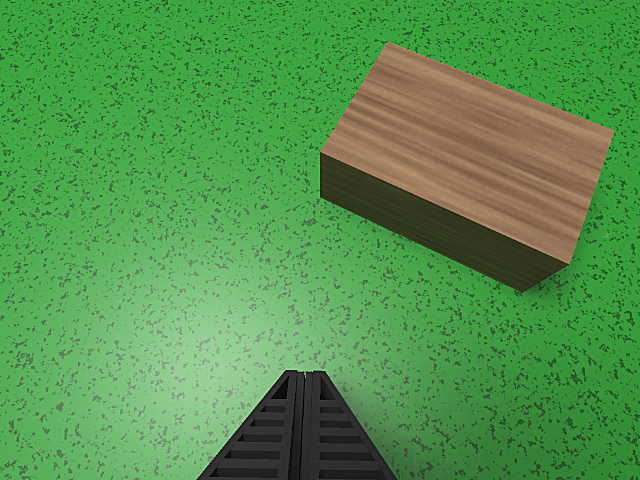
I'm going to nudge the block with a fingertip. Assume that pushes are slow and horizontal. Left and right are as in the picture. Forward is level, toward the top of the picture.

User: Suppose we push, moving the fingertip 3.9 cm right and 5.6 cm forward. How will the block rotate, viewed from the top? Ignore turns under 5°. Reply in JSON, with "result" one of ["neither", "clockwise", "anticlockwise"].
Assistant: {"result": "neither"}

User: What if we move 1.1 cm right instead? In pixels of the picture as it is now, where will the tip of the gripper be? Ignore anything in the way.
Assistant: (347, 388)

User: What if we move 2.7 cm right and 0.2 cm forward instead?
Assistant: (410, 381)

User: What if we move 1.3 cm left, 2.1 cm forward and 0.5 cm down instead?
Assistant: (260, 309)
